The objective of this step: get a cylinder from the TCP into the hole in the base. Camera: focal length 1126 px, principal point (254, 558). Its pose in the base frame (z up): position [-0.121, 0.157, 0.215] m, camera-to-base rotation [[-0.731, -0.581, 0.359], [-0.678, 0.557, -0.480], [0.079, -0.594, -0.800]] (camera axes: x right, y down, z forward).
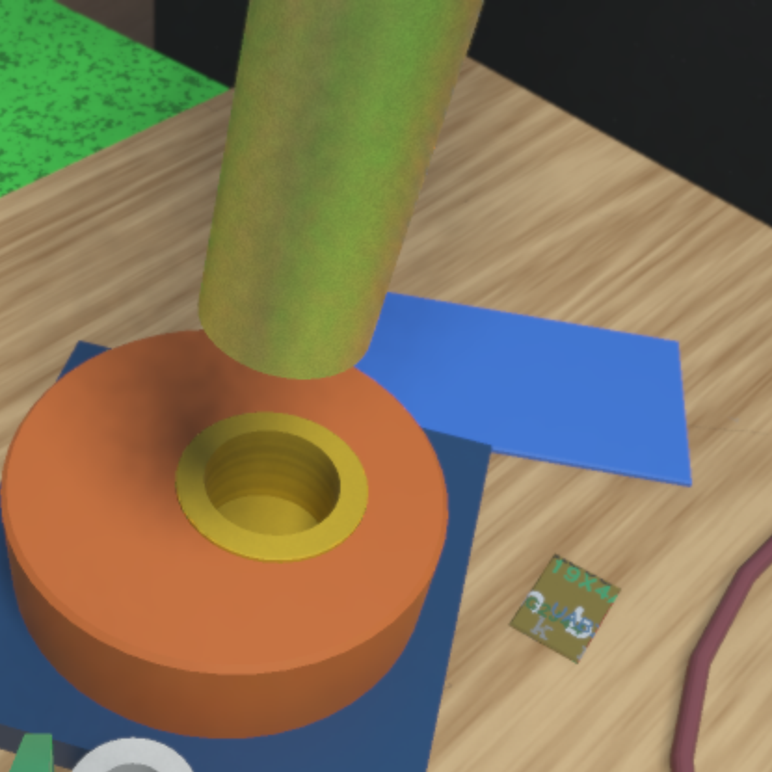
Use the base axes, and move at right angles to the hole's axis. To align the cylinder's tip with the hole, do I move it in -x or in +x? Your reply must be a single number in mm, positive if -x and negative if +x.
-12.2
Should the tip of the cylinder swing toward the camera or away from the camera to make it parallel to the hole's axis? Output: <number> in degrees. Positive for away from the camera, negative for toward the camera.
+3
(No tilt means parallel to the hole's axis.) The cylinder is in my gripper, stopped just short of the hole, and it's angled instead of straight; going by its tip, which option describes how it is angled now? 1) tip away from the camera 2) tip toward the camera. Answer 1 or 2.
2
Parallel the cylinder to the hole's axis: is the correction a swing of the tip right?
Yes
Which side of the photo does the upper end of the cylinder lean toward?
The right.
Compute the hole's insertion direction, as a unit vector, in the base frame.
[0.00, 0.00, -1.00]
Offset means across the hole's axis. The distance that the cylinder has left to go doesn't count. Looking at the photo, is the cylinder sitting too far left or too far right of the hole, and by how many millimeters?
Too far left, 1.6 mm
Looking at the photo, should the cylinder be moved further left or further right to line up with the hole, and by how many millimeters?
Further right, 1.6 mm
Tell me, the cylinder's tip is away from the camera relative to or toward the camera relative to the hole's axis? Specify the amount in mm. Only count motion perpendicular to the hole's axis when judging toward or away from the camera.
Toward, 22.6 mm
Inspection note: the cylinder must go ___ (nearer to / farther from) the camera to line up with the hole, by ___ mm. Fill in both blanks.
Farther from, 22.6 mm
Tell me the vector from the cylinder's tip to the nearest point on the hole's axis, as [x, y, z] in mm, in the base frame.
[12.2, -19.2, 0.0]
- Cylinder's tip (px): (285, 318)
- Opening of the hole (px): (272, 481)
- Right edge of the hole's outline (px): (340, 490)
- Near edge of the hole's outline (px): (265, 534)
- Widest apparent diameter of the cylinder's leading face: 176 px
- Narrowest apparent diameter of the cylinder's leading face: 110 px
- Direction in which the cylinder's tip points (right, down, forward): [-0.18, 0.62, 0.77]
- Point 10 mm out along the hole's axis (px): (277, 448)
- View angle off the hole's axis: 41 degrees
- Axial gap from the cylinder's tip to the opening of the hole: 63.2 mm
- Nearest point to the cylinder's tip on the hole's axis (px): (308, 225)
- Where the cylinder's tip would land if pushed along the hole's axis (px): (252, 567)
